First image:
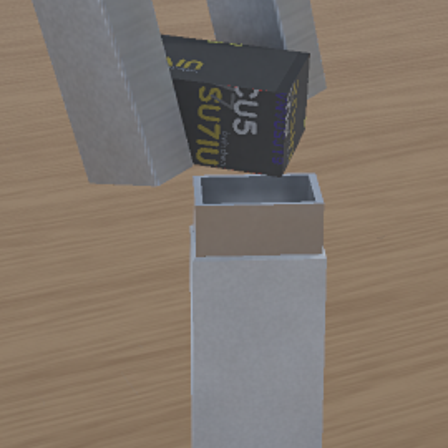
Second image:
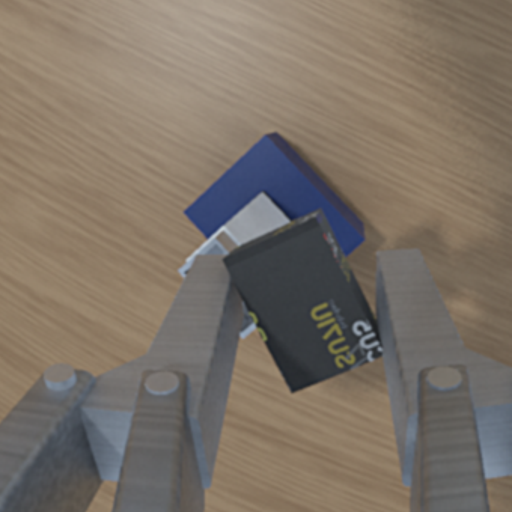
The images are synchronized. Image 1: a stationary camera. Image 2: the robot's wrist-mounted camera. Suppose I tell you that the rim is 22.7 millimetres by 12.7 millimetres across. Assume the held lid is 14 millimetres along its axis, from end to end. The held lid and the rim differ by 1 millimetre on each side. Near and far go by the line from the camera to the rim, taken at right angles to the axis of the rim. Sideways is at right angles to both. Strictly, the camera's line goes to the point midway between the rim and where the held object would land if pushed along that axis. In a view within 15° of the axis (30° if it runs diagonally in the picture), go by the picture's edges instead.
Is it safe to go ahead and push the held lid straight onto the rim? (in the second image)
No. Swing the held lid's tail end 2 deg to the right, pivoting on its leading end. Twist it 17 deg anticlockwise, as seen from its tail end. Move the held lid 16 mm to the left and 14 mm further from the camera. Then guide it straight on.
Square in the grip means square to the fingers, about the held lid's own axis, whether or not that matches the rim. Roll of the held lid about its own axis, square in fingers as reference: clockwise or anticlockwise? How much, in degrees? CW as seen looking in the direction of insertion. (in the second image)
anticlockwise, 24 deg
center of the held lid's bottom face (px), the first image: (206, 141)
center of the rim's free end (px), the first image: (256, 189)
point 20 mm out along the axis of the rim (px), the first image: (257, 85)
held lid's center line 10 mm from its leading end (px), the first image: (208, 84)
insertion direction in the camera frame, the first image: [0.01, 0.96, 0.29]
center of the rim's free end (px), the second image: (228, 289)
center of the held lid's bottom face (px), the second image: (310, 290)
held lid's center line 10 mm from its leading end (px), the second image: (305, 303)
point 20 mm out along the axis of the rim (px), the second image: (209, 315)
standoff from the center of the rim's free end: 18 mm
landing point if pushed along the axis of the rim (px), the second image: (315, 269)
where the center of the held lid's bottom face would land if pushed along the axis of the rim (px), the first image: (206, 238)
